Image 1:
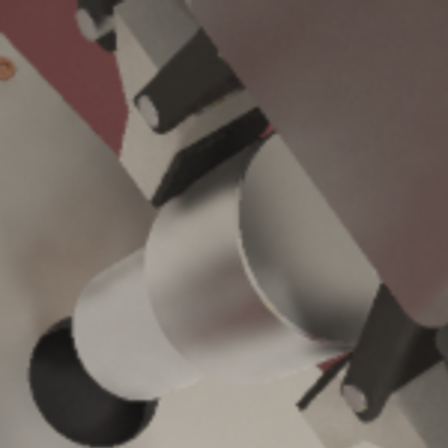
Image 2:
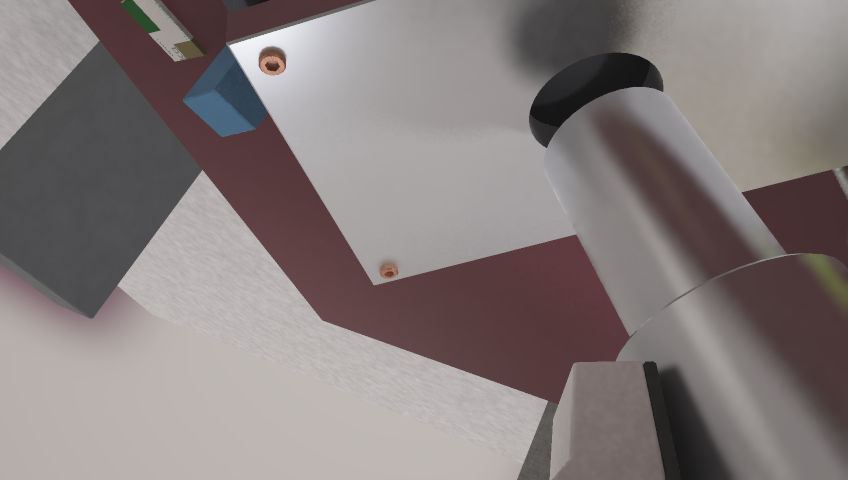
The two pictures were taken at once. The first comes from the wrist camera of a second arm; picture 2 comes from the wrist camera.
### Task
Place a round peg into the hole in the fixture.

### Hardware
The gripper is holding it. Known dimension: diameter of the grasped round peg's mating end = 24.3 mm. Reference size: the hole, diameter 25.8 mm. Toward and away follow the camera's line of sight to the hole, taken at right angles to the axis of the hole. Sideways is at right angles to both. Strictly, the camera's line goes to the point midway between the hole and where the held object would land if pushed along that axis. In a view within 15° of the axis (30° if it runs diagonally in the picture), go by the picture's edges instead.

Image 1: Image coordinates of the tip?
[134, 333]
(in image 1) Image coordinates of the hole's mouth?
[95, 381]
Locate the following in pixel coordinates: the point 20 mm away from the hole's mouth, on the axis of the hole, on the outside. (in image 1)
[130, 348]
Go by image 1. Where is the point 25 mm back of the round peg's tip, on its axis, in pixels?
[198, 301]
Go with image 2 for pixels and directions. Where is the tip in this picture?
[610, 144]
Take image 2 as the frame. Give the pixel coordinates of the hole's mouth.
[595, 107]
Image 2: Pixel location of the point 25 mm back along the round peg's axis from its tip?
[679, 255]
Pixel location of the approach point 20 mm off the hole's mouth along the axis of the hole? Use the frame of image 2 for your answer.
[627, 186]
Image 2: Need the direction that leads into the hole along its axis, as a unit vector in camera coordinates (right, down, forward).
[-0.13, -0.80, 0.59]
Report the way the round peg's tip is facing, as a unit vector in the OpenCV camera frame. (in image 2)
[-0.26, -0.75, 0.61]
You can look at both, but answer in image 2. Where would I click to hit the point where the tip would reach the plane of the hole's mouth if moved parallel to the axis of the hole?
[588, 88]
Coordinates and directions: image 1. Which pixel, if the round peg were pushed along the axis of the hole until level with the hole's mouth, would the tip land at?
[109, 357]
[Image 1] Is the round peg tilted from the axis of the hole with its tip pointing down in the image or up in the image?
Up
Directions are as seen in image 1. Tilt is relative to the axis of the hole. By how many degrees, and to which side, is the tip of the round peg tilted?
6° to the left
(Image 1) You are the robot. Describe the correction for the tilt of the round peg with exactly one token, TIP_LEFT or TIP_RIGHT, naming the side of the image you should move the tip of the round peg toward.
TIP_RIGHT
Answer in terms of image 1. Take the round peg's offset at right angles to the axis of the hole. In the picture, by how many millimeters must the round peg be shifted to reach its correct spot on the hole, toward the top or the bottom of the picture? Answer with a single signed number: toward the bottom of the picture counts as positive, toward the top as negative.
+5 mm
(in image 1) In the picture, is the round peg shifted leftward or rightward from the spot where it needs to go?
It's shifted rightward.
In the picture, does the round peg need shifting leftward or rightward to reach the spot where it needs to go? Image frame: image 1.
It needs shifting leftward.
